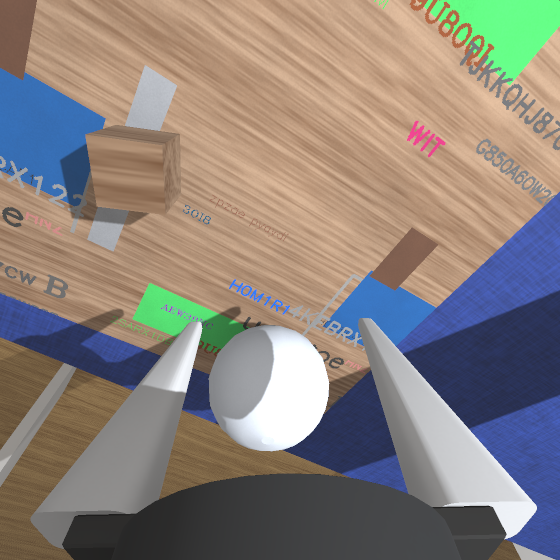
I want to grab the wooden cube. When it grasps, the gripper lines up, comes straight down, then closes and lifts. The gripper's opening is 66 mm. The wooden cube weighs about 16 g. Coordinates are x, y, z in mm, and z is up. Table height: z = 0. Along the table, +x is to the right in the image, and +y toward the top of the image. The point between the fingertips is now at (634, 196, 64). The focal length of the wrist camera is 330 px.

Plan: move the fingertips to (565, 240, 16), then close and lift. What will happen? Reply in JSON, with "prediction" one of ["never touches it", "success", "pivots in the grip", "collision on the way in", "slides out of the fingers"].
{"prediction": "success"}
